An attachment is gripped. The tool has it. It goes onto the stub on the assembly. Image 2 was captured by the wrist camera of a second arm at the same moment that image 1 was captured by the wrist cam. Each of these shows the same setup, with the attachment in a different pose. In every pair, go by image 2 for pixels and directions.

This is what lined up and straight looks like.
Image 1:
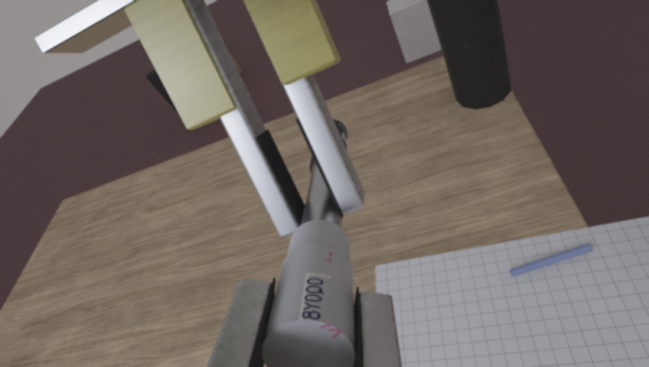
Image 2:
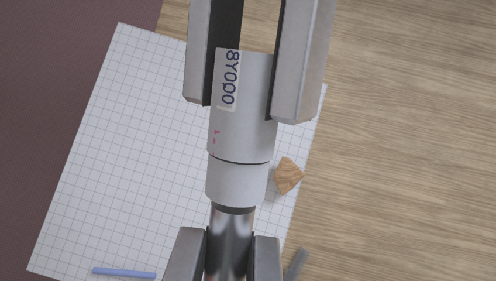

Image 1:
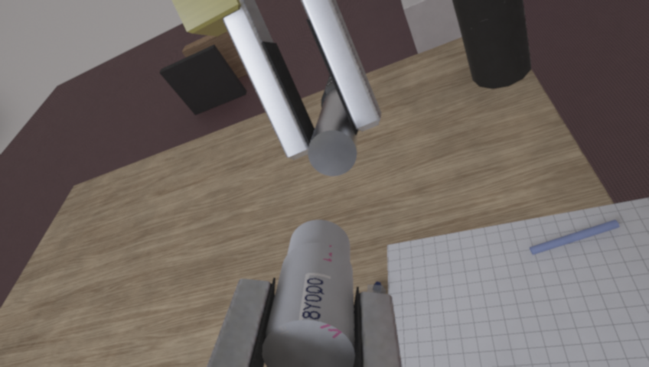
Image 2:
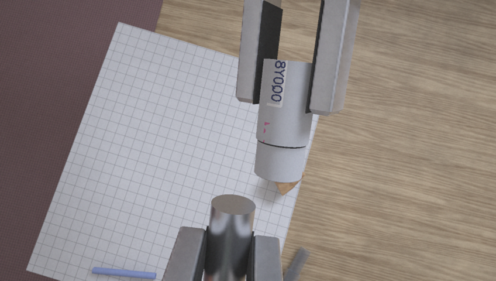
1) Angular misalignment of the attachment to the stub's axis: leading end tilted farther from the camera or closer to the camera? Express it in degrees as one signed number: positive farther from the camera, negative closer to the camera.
-1
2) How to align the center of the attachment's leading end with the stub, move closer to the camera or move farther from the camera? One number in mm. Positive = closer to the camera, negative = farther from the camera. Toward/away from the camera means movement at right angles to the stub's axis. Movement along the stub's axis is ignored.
29
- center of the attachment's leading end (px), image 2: (277, 174)
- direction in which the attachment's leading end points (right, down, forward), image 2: [-0.10, 0.97, 0.22]
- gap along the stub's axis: 3 mm

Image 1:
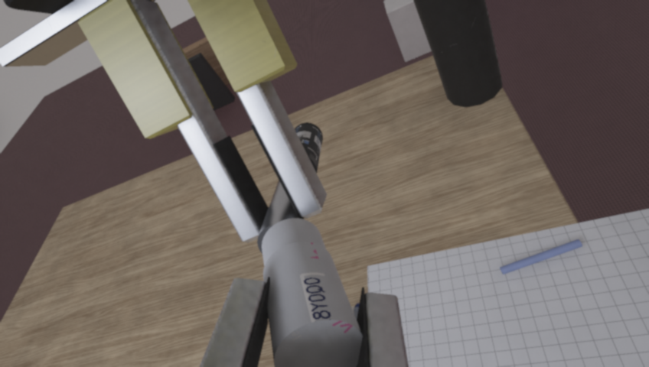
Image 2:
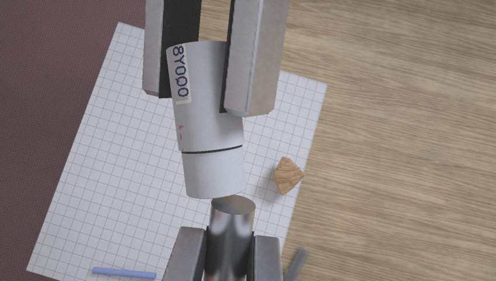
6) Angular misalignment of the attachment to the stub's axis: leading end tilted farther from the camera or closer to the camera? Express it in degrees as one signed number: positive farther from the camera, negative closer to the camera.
-9
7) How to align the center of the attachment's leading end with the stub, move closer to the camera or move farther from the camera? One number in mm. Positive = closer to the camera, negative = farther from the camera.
0
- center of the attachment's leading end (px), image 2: (216, 190)
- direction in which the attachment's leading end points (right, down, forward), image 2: [0.10, 0.99, 0.10]
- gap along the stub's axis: 4 mm
